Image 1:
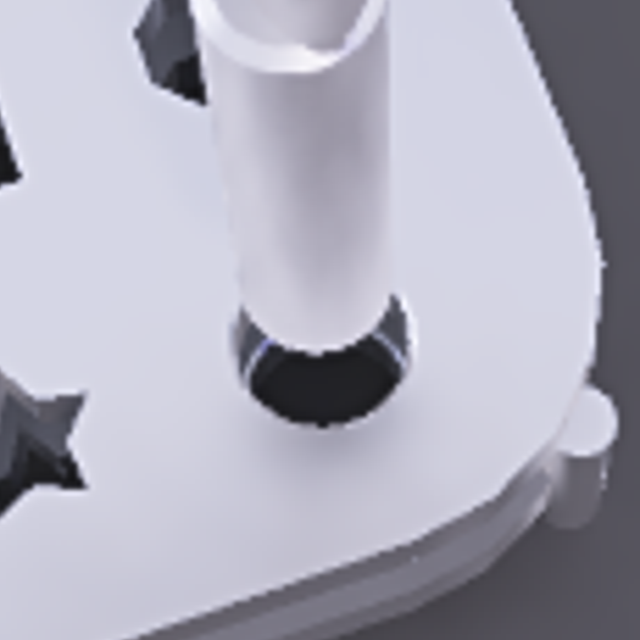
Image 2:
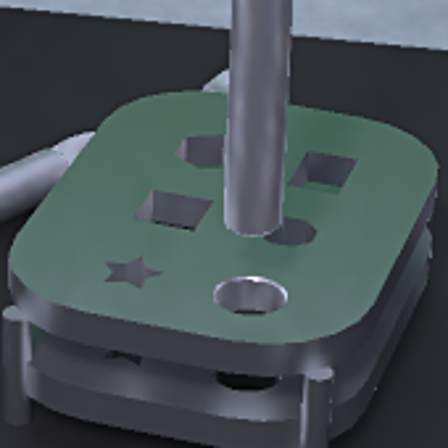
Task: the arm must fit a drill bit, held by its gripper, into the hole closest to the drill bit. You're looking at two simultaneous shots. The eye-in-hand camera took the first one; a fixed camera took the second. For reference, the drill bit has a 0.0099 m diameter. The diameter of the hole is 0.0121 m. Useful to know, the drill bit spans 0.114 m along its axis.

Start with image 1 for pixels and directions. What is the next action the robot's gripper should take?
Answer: It's lined up and straight, so slide it straight in.
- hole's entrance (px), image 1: (321, 339)
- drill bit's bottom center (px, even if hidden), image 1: (316, 282)
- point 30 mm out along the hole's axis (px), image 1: (308, 197)
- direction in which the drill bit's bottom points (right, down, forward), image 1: [0.08, 0.38, 0.92]
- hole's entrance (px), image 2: (250, 295)
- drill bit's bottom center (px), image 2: (252, 225)
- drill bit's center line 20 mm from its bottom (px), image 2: (257, 120)
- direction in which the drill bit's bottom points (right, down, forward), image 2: [-0.08, 0.82, 0.57]
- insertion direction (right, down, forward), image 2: [-0.08, 0.82, 0.57]
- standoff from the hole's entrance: 14 mm
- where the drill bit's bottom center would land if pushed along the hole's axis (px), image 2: (249, 296)
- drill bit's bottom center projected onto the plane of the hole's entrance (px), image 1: (322, 345)
